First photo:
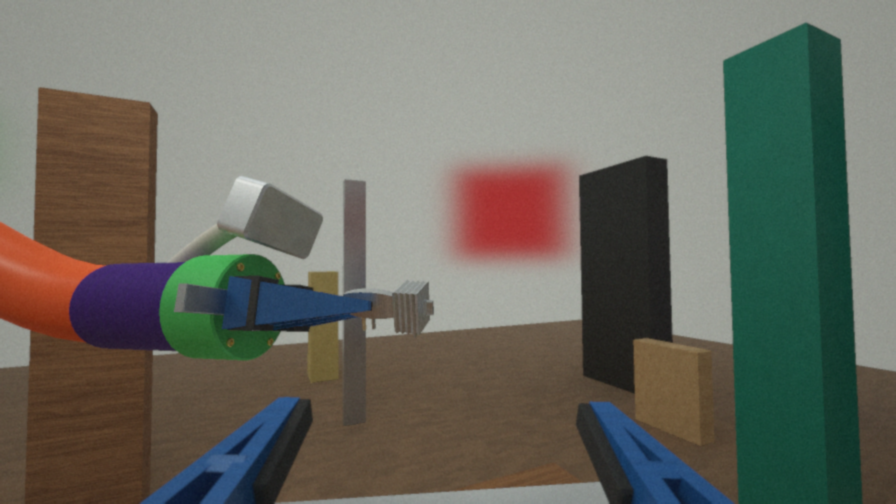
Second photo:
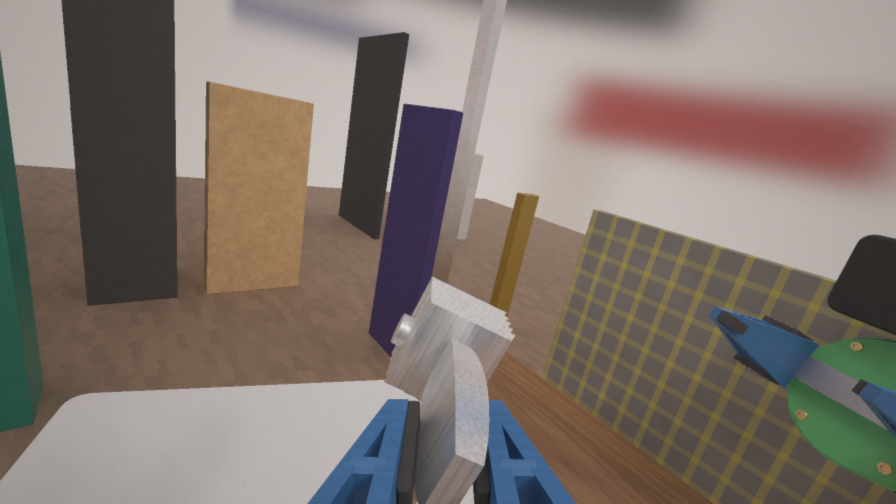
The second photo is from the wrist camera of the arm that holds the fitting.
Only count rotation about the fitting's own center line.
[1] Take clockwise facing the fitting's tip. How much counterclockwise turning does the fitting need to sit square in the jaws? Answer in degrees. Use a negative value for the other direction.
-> -26
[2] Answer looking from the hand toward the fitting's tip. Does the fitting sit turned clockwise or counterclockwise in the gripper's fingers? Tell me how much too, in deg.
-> Clockwise, 26°
